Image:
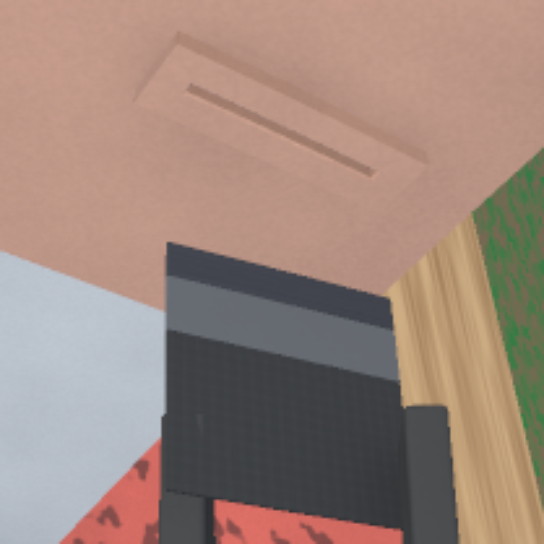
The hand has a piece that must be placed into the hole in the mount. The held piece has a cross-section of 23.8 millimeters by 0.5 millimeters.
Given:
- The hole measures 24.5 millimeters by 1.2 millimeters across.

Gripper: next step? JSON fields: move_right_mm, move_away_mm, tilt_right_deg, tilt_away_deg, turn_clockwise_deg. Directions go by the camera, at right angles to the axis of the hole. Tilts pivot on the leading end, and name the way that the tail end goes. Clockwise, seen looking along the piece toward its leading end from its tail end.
{"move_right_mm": 0.4, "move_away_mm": 3.0, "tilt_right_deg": -2, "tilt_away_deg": -3, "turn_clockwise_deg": 7}
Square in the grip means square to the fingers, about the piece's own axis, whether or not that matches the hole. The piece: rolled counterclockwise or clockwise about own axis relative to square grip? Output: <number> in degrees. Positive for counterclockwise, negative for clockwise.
-27
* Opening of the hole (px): (284, 133)
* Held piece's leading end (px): (282, 272)
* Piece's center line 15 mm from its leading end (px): (290, 403)
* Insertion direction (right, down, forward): [-0.08, -0.83, 0.55]
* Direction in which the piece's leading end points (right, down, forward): [-0.11, -0.86, 0.50]
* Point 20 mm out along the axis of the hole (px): (286, 268)
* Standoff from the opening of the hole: 23 mm
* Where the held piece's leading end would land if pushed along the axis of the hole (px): (281, 113)
